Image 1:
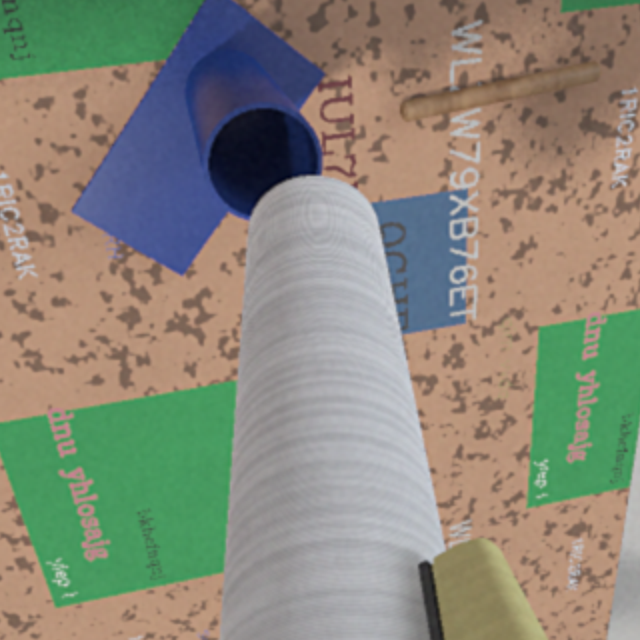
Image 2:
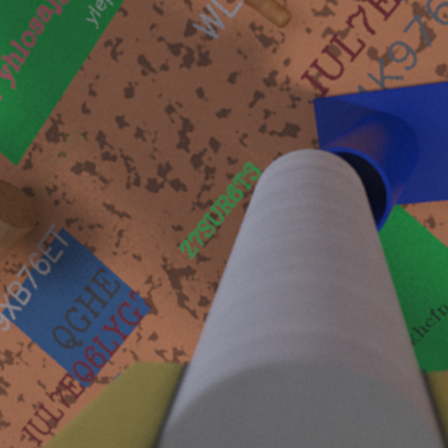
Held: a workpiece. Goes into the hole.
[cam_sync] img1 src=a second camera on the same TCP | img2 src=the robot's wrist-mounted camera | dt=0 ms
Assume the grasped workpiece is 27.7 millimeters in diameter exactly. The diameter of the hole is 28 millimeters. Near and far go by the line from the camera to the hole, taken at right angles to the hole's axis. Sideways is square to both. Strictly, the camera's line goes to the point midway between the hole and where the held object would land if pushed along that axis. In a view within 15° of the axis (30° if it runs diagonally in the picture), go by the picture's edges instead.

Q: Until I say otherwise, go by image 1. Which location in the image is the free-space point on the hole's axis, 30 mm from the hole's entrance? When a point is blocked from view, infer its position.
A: (282, 201)

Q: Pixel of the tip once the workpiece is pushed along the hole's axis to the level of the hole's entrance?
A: (283, 182)

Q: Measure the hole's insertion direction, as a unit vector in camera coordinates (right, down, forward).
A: [-0.20, -0.47, 0.86]

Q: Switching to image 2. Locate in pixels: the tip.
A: (309, 205)

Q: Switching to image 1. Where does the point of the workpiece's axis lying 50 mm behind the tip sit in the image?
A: (324, 393)

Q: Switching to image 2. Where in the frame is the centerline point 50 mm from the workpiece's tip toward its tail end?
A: (307, 269)

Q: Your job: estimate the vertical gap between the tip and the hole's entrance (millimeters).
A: 39.4 mm

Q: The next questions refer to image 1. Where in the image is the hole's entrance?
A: (263, 164)

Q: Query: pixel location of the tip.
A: (313, 236)

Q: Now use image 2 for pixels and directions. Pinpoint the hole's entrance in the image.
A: (340, 197)

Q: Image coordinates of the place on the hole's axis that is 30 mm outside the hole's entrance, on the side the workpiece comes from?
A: (318, 222)

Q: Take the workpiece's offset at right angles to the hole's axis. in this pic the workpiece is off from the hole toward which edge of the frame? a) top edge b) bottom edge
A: a

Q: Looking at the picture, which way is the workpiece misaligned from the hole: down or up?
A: Up

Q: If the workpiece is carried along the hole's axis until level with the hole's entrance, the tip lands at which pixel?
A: (340, 174)

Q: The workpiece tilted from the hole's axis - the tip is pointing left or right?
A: left

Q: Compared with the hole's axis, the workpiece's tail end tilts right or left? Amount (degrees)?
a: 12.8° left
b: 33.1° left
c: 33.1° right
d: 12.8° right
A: d

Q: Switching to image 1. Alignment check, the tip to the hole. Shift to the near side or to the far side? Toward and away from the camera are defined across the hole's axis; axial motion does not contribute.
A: near side

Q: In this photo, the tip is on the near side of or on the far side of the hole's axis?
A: far side
